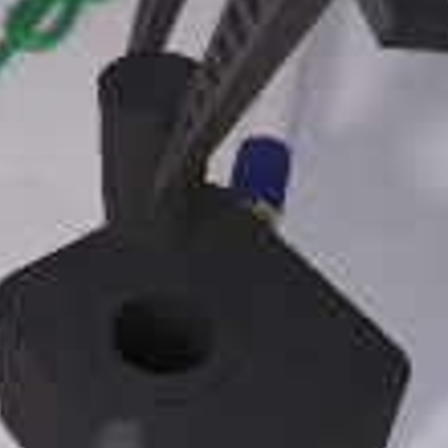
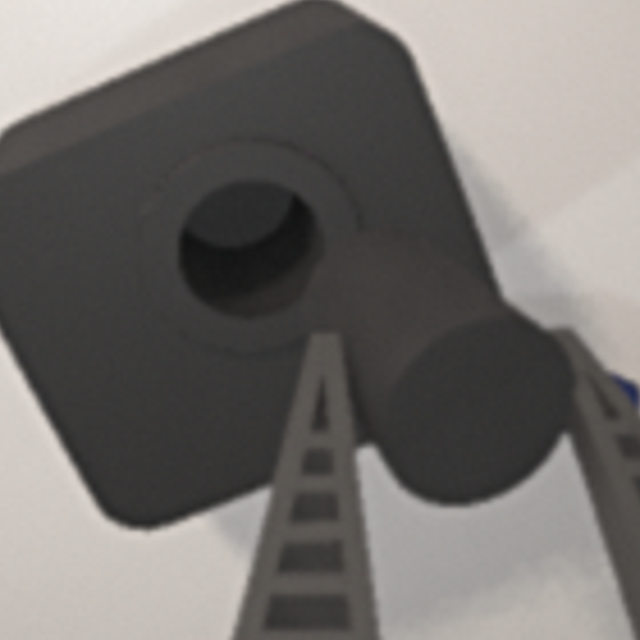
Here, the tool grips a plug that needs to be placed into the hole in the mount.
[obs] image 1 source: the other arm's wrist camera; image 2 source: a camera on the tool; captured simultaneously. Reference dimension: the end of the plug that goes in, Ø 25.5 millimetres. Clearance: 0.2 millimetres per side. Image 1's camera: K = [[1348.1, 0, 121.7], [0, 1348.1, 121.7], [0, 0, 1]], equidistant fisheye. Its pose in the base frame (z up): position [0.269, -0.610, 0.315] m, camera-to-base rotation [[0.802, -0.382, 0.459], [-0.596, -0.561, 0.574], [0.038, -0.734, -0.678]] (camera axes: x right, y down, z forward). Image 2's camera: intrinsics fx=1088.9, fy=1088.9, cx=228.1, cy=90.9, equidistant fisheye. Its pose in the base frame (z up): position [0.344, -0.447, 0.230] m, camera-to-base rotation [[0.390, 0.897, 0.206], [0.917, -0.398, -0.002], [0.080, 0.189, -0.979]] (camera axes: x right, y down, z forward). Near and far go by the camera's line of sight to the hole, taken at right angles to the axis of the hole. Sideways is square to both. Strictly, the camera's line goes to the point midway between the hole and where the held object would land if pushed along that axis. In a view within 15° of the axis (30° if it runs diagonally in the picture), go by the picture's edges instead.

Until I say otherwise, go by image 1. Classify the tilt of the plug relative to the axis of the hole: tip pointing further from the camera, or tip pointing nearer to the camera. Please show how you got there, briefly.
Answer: If it were straight, the plug would be seen about 43° from end-on
It's seen about 51° from end-on
Its tail end leans 51 - 43 = 8° further from the camera, so its tip points nearer to the camera
Answer: Nearer
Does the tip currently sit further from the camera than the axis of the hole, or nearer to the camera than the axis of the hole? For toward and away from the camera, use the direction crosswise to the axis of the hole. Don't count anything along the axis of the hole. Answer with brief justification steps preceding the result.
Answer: Image 1: tip at (152, 218), hole at (162, 333)
Image 2: tip at (375, 300), hole at (251, 250)
Let g be the gap along the axis, d the offset away from image 1's camera, and s the offset to the right in image 1
s ≈ -5.0 mm
In image 1 it looks 27.6 mm out along the axis: 0.62 g + 0.78 d + 0.01 s = 27.6
In image 2 it looks 16.4 mm across the axis (right is positive): 0.82 d - 0.57 s = 16.4
Solving: g = 23.8 mm, d = 16.5 mm
Answer: Further
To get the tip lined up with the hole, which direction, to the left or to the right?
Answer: Right
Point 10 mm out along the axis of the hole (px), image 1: (164, 308)
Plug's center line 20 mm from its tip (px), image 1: (154, 152)
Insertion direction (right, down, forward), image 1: [-0.04, 0.73, 0.68]
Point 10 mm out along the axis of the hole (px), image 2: (257, 270)
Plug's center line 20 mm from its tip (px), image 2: (423, 352)
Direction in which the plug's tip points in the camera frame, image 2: [-0.21, -0.19, 0.96]
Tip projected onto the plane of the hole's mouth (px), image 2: (347, 250)
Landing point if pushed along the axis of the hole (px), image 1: (147, 282)
